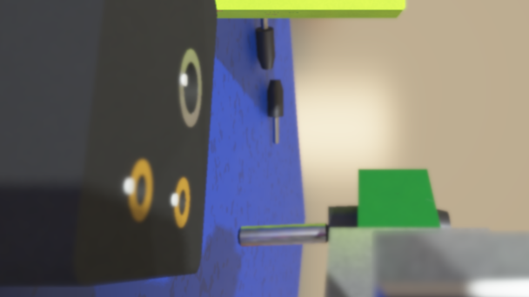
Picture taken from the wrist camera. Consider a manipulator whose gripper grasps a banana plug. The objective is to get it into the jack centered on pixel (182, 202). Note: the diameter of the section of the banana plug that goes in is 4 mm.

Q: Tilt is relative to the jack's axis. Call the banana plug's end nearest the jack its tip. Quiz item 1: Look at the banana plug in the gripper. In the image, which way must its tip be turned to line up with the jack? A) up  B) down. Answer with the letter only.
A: A
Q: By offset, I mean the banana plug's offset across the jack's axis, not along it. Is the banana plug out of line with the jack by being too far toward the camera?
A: No
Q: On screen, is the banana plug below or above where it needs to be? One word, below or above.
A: below
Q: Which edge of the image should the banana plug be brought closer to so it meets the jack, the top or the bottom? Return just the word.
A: top
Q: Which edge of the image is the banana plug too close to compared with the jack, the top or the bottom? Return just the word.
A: bottom
